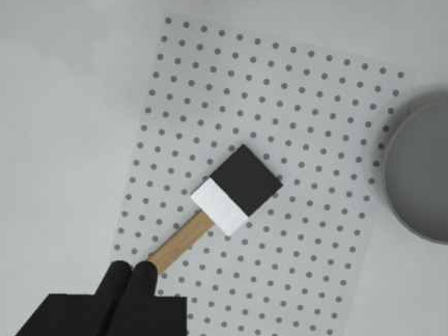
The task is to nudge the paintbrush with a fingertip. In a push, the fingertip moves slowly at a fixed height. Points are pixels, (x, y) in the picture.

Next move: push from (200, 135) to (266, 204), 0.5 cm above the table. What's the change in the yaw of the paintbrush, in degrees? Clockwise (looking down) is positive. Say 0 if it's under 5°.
32
